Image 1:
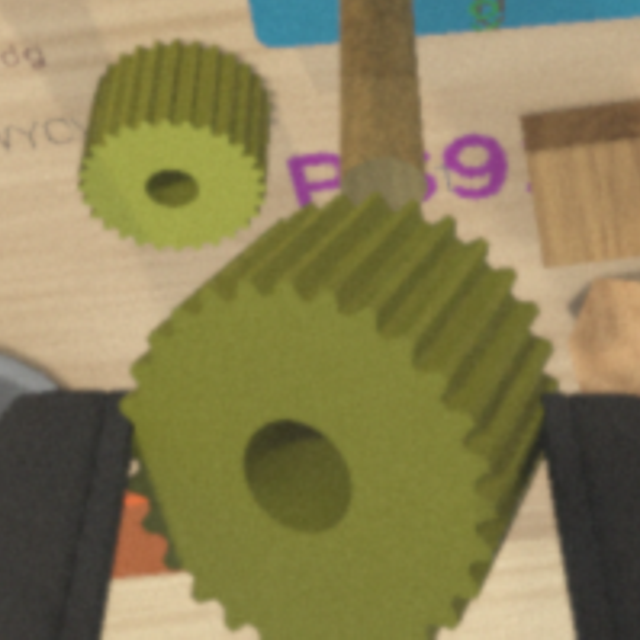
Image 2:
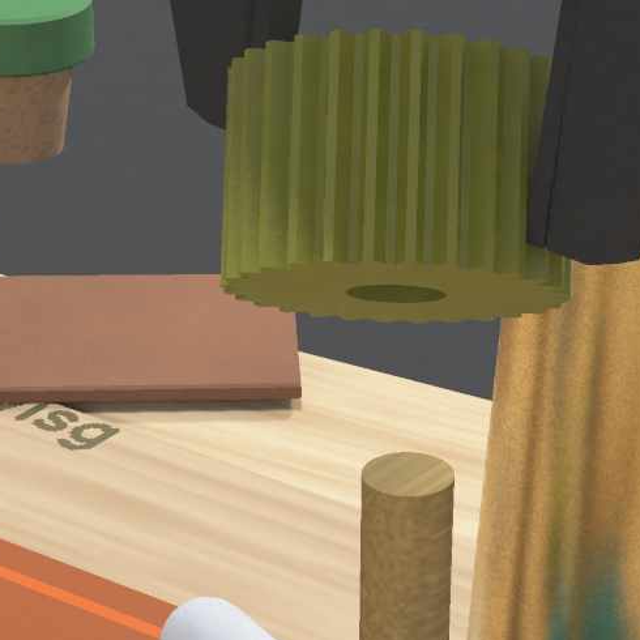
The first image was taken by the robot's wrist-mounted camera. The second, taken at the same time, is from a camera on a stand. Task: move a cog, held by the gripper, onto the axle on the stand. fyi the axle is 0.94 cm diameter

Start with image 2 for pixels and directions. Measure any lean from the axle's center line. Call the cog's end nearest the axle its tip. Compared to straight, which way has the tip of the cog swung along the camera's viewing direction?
Toward the camera

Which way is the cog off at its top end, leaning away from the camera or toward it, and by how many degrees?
Away from the camera, 34°

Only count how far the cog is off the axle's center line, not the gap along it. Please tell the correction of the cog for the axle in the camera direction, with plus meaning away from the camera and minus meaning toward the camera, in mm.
+1.1 mm

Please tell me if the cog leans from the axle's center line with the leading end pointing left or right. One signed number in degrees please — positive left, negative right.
0

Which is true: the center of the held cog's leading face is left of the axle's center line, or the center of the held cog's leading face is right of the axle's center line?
left

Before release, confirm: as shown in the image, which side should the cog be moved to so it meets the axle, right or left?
Right
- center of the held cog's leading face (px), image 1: [386, 361]
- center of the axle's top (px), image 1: [383, 189]
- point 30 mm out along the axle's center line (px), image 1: [394, 440]
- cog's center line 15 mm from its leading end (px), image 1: [326, 438]
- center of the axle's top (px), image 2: [408, 473]
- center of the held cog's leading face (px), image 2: [396, 293]
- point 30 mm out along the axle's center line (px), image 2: [414, 196]
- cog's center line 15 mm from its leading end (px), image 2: [400, 141]
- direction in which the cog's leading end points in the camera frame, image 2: [-0.02, 0.99, -0.11]
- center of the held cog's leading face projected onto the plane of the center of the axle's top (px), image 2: [392, 478]
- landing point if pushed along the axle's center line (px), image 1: [380, 201]
